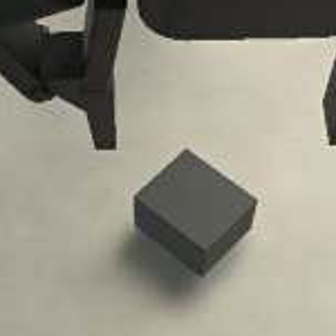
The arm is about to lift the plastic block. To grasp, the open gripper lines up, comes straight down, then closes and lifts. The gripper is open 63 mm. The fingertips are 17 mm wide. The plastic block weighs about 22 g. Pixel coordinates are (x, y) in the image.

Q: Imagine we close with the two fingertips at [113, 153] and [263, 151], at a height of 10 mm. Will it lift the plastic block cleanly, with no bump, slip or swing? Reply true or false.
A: false
